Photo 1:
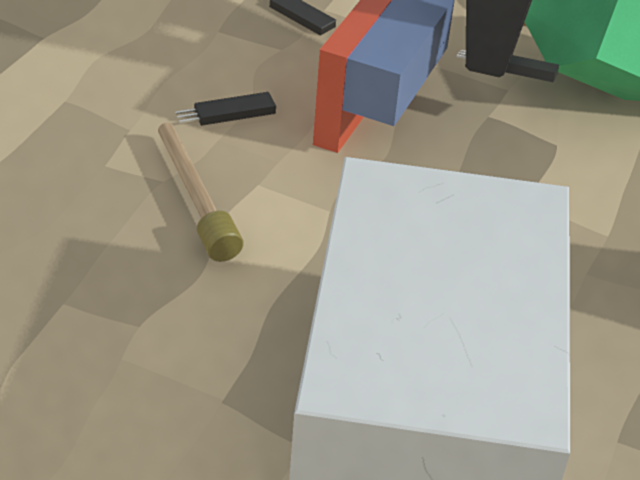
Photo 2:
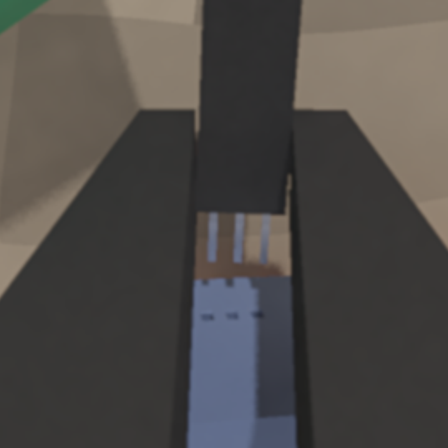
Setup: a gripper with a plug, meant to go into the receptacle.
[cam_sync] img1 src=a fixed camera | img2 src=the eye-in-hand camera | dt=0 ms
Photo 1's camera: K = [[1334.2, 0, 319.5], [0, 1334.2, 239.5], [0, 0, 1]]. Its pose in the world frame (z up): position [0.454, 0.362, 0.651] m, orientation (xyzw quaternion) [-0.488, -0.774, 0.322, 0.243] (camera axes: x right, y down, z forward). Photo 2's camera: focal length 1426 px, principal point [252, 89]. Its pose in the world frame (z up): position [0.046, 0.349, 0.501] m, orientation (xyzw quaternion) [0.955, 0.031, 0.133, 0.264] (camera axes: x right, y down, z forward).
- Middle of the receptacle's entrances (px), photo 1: [440, 46]
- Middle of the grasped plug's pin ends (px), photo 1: [458, 53]
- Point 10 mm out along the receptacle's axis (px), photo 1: [468, 54]
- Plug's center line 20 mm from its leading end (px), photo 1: [515, 65]
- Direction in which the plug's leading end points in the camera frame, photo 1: [-0.95, -0.23, 0.22]
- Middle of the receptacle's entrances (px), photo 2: [232, 314]
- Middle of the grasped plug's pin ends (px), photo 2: [237, 259]
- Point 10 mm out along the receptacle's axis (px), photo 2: [244, 234]
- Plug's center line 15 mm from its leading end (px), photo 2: [244, 136]
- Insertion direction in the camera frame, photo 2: [-0.13, 0.86, 0.50]
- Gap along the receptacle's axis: 6 mm
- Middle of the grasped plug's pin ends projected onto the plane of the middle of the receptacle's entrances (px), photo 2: [229, 310]
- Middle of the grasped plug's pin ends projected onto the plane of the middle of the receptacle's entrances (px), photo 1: [440, 48]
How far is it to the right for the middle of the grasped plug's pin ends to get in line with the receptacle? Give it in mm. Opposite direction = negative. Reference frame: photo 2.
0
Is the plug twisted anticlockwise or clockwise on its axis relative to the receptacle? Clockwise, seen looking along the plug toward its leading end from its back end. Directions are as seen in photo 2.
Clockwise
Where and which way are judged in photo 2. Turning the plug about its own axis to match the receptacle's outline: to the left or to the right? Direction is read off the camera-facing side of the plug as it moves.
Right
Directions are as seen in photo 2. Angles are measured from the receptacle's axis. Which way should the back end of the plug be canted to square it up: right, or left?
It should be canted right.
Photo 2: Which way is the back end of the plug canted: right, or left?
It's canted left.
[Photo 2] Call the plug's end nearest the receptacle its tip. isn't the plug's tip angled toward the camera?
no
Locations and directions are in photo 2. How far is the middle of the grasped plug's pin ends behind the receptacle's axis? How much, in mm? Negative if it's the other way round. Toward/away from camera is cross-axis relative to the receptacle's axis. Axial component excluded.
+1
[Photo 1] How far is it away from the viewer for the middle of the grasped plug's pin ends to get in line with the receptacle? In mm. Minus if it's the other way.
0
